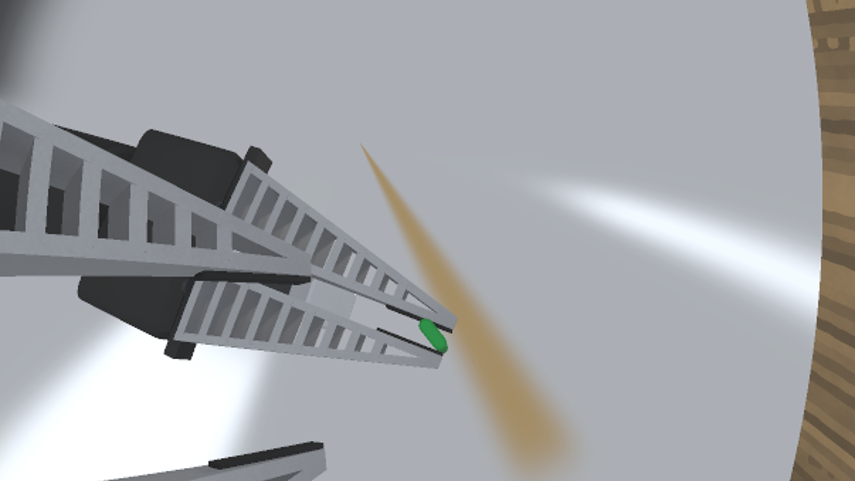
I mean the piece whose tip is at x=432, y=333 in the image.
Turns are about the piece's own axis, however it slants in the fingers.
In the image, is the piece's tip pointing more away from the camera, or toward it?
Toward

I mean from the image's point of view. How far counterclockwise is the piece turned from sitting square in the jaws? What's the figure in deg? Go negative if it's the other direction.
-30
